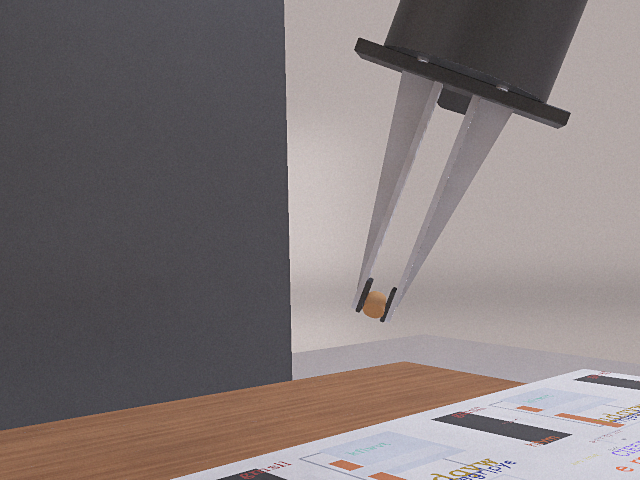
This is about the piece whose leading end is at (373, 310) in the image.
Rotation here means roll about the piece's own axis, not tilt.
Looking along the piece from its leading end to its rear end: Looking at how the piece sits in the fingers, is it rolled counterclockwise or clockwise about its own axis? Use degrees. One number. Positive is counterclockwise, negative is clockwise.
6
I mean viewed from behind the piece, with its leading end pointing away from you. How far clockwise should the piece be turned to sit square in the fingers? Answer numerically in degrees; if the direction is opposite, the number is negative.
-6
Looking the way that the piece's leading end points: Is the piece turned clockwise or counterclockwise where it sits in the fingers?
Clockwise
